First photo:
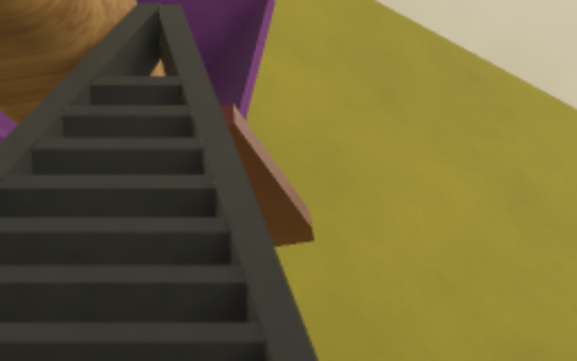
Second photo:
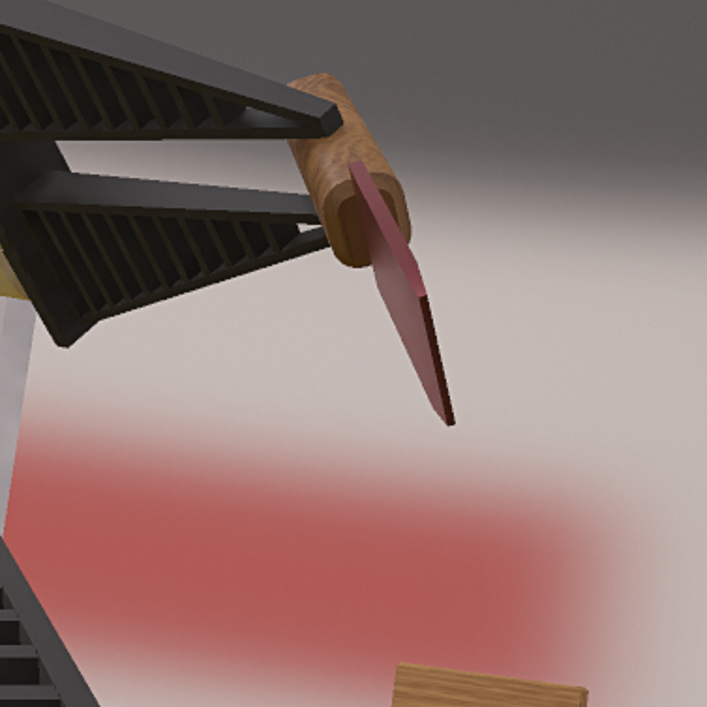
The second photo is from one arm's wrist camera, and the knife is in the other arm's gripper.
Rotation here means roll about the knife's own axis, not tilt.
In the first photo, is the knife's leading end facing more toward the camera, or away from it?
Away
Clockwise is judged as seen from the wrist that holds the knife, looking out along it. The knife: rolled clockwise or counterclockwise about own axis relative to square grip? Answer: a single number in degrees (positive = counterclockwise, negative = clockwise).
8
